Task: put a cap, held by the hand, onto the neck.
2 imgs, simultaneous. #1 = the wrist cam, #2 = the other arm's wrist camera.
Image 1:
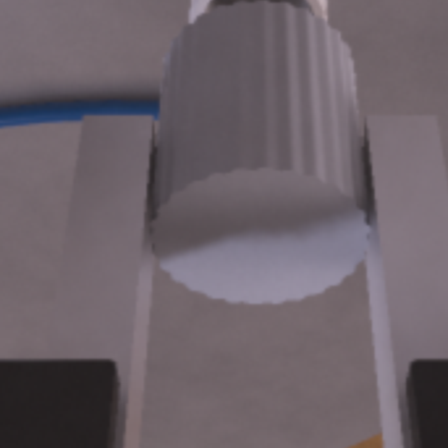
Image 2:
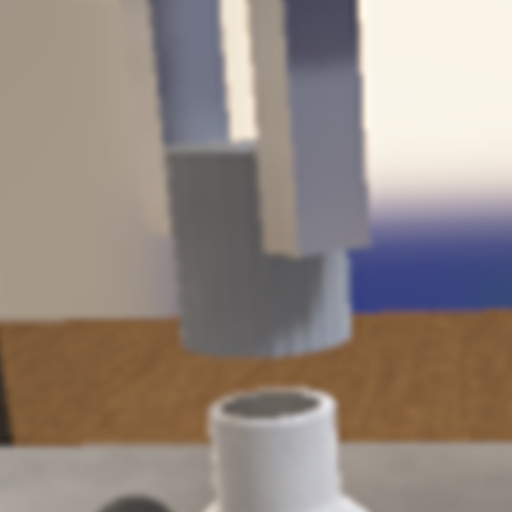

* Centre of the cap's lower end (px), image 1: (258, 74)
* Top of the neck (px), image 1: (258, 24)
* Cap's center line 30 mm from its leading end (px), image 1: (259, 229)
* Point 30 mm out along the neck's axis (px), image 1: (259, 163)
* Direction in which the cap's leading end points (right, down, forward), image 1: [0.00, -0.73, 0.68]
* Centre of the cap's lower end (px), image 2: (266, 338)
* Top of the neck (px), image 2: (271, 405)
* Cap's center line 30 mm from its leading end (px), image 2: (253, 156)
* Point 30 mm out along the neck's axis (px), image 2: (258, 230)
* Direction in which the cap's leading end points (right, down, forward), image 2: [0.04, 0.93, 0.36]
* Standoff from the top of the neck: 0.0118 m
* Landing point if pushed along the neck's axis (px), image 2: (271, 405)
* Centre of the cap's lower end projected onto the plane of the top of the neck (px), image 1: (257, 24)
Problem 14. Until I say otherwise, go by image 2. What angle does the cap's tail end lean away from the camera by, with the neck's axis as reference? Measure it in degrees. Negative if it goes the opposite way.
+0.1
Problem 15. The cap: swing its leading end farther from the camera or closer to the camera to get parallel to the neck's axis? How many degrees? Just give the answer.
Farther, 0.1°
